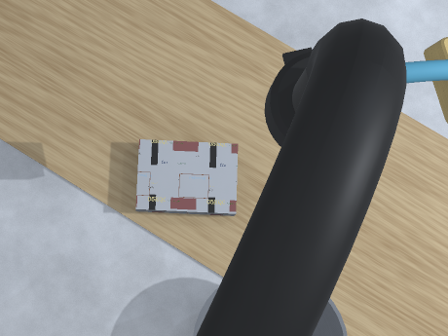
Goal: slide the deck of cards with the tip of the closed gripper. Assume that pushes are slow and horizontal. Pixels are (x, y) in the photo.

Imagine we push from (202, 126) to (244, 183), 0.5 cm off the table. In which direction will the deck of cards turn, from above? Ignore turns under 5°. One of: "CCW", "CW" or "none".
CW
